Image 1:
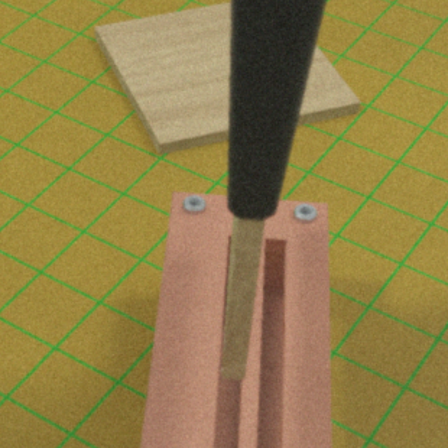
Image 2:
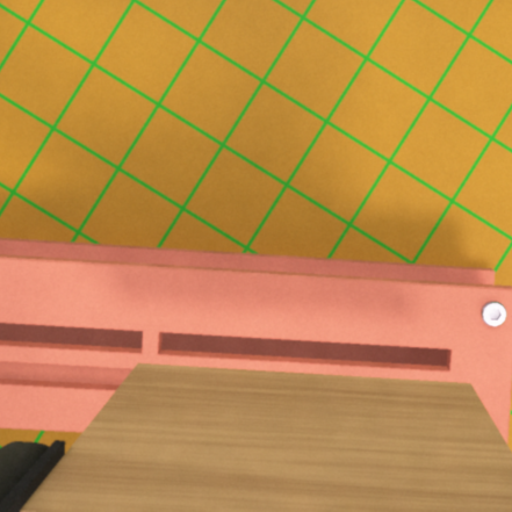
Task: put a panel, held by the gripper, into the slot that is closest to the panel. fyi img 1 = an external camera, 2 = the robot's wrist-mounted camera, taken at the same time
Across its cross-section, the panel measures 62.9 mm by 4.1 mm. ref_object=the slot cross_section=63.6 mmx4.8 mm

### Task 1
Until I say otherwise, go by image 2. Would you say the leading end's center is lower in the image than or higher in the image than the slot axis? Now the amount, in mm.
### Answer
higher, 0.2 mm
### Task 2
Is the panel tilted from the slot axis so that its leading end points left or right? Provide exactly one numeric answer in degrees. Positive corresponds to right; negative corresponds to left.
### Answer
1
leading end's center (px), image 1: (240, 256)
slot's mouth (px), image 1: (232, 338)
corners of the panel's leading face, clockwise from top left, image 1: (237, 153), (256, 155), (244, 380), (221, 378)
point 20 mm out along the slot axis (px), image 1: (240, 271)
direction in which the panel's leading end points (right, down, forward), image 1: [0.00, 0.69, 0.72]
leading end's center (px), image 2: (304, 383)
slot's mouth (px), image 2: (305, 352)
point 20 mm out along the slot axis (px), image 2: (304, 378)
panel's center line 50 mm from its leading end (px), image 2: (296, 497)
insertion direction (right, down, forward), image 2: [-0.04, -0.03, 1.00]
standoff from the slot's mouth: 24.0 mm
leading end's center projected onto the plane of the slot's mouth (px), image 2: (305, 351)
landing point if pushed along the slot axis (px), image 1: (231, 338)
